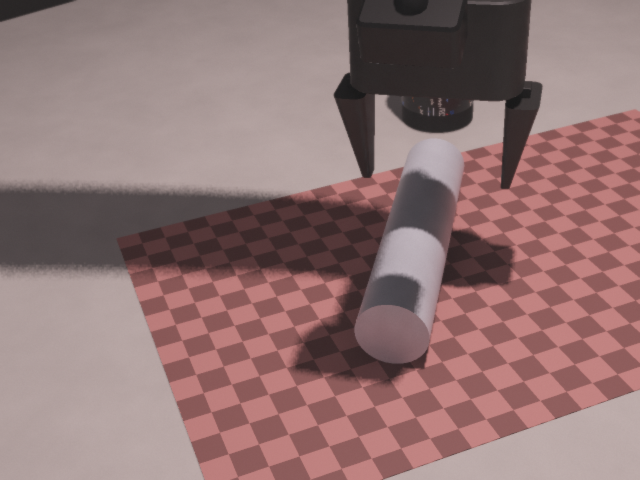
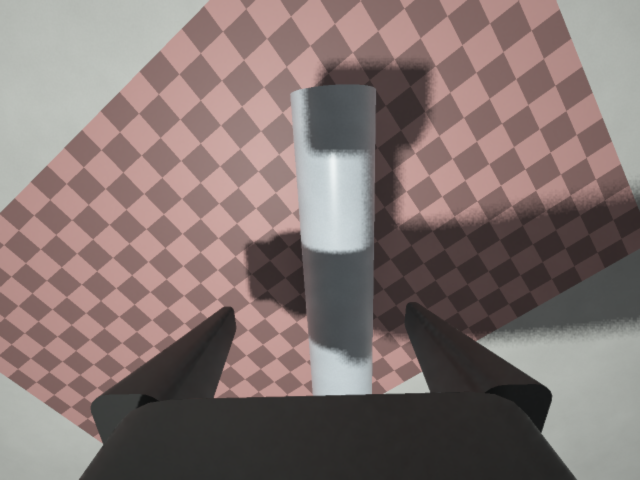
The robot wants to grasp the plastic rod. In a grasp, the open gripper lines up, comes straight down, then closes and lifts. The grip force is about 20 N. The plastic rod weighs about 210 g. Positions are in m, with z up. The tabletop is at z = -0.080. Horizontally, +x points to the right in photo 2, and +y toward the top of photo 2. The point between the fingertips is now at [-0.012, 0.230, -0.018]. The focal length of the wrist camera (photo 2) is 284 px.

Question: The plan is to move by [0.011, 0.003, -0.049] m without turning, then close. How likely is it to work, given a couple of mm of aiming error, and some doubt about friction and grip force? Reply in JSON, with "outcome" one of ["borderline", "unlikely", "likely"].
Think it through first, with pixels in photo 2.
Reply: Open fingertips: [274, 266] and [399, 263]
Their height above the table: 0.013 m
Way in: clear.
The fingers overlap it by 0.028 m from their tips.
Width at the pads: 0.040 m
Once gripped, the pads press on it head-on.
Weight: about 210 g
Center of mass: [338, 270], 0.000 m horizontally from the middle of where it's gripped
The pads can hold that.
Answer: {"outcome": "likely"}
